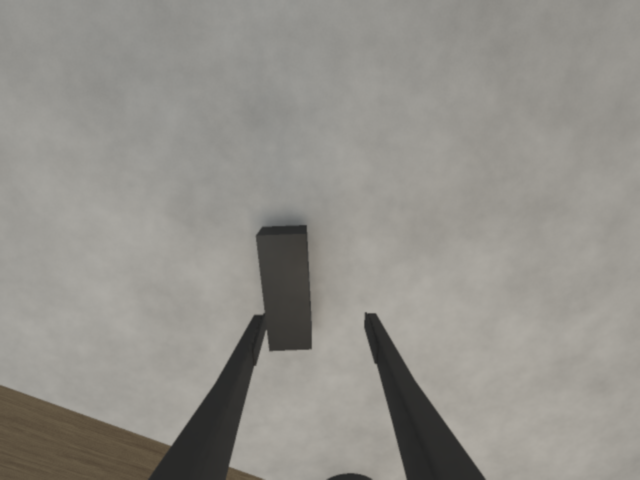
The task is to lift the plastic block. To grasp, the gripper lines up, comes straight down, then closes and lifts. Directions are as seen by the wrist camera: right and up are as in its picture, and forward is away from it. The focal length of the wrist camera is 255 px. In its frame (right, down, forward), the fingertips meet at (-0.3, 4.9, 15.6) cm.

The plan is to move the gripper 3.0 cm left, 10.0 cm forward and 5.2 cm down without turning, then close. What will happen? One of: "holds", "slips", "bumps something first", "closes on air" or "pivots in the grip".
holds
